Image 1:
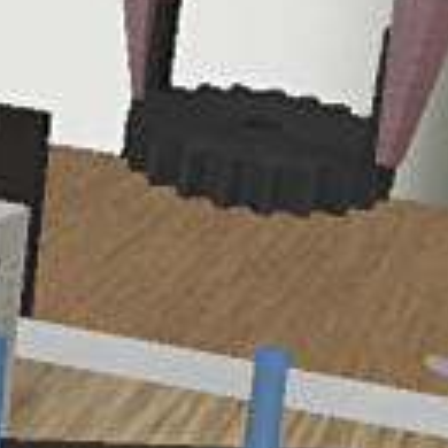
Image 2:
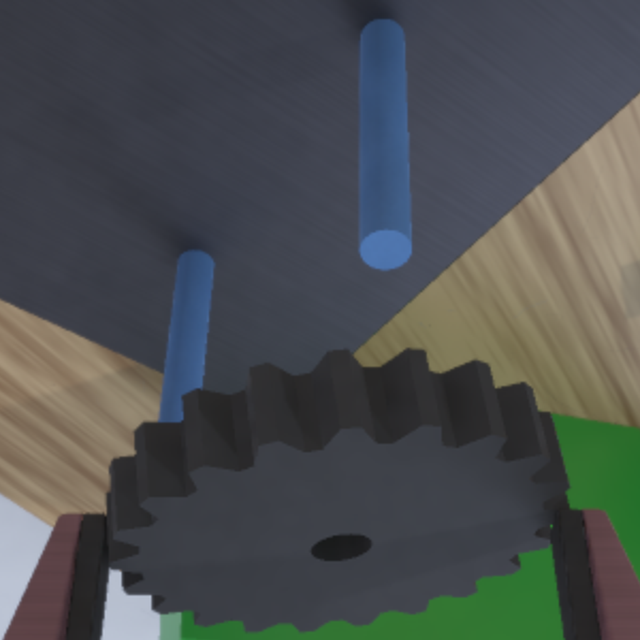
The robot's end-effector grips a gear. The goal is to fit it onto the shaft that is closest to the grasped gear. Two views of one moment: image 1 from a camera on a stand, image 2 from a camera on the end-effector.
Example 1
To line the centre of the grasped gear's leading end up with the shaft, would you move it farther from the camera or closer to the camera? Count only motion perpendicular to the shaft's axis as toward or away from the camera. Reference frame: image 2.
closer
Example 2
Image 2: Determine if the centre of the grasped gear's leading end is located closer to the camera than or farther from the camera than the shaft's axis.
farther
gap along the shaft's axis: 29.5 mm
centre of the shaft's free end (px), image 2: (385, 250)
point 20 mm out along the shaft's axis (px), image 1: (288, 230)
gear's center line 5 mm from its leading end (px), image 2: (338, 524)
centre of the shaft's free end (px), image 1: (273, 347)
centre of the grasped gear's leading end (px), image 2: (331, 480)
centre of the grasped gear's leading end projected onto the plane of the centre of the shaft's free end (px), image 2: (334, 272)
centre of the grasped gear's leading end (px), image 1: (256, 168)
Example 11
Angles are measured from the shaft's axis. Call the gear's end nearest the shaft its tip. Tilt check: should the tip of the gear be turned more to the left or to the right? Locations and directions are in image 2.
right
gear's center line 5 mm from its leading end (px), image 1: (261, 139)
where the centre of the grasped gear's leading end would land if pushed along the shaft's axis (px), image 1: (234, 342)
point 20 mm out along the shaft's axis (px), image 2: (388, 386)
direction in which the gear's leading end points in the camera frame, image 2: [-0.12, -0.90, 0.41]
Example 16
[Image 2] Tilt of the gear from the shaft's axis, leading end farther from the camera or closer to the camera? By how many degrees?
closer, 7.9°
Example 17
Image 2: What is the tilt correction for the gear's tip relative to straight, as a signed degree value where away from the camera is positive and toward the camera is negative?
+7.9°
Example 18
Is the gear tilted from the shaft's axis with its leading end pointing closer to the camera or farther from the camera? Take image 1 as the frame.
farther
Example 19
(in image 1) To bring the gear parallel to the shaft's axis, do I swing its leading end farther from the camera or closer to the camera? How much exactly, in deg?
closer, 11.2°
